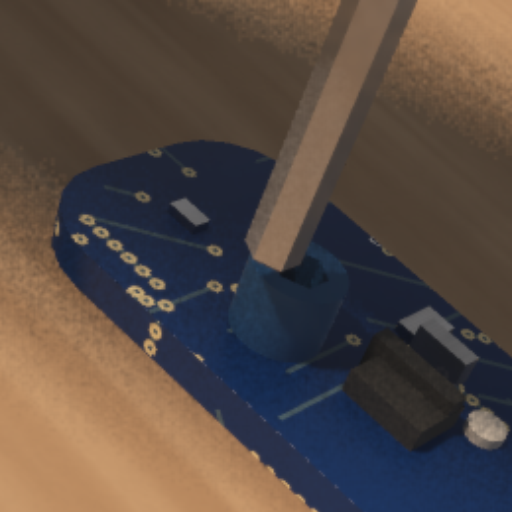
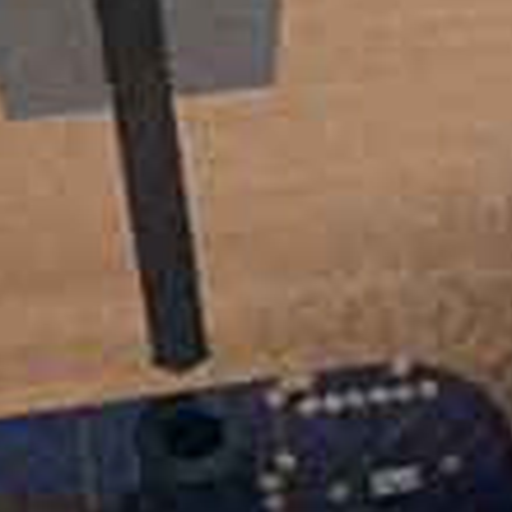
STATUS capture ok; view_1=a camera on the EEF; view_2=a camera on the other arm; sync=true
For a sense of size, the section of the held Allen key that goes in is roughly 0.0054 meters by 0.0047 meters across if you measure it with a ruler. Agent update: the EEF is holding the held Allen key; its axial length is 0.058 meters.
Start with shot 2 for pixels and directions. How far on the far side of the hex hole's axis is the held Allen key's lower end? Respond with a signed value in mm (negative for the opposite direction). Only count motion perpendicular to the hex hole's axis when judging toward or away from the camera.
6.1

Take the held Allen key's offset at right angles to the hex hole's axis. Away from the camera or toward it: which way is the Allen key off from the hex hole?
away

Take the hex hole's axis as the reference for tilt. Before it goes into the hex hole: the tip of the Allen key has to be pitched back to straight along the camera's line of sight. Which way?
Toward the lens

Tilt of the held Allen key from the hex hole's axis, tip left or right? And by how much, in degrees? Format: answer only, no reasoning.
left, 0.1 deg
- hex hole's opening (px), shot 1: (300, 268)
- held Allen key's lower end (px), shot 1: (271, 255)
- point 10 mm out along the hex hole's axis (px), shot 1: (337, 180)
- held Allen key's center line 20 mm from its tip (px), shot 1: (357, 52)
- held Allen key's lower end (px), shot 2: (180, 351)
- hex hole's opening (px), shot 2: (193, 434)
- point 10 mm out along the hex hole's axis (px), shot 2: (181, 360)
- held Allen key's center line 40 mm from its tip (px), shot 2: (132, 37)
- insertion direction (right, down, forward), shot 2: [-0.01, 0.63, 0.78]
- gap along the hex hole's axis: 3.6 mm
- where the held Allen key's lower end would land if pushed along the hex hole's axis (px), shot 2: (184, 378)
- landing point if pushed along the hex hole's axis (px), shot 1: (259, 286)
